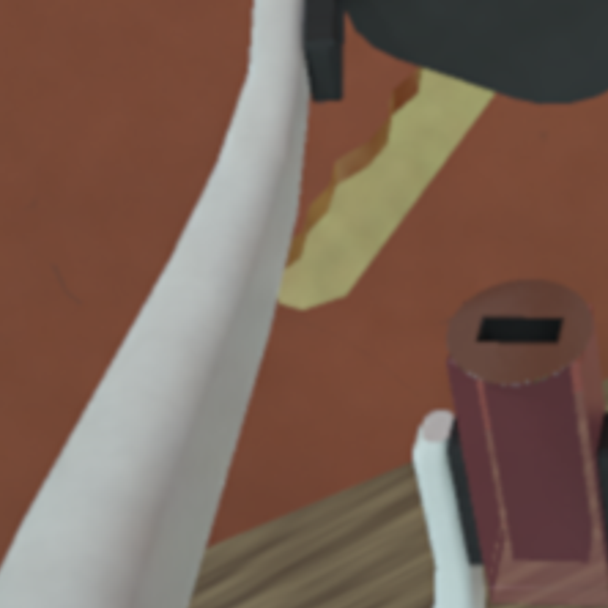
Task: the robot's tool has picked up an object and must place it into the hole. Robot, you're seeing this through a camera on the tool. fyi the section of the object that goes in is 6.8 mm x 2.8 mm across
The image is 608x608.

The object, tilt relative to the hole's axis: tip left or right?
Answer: left
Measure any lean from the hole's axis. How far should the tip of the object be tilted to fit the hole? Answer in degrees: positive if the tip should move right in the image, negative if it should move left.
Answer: +33°
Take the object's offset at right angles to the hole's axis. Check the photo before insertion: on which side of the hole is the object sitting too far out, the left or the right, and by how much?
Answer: The left, 18 mm
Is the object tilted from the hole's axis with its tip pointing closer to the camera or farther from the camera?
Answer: farther
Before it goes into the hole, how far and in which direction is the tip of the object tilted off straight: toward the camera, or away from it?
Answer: 12° away from the camera
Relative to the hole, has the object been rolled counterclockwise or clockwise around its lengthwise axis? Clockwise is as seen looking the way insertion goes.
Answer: counterclockwise
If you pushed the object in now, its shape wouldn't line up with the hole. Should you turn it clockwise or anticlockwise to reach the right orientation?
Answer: Turn it clockwise.
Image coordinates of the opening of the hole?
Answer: x=520, y=330
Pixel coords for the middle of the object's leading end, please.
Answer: x=291, y=293
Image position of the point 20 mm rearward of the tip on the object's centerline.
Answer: x=399, y=142
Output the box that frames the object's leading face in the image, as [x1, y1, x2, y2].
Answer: [279, 277, 303, 309]
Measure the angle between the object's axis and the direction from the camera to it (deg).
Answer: 44
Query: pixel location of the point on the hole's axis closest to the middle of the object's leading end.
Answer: x=507, y=246
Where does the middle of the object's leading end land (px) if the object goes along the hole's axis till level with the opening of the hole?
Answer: x=312, y=377
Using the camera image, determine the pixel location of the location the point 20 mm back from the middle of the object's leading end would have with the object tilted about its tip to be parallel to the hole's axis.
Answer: x=245, y=107
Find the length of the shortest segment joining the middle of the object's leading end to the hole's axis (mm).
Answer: 18
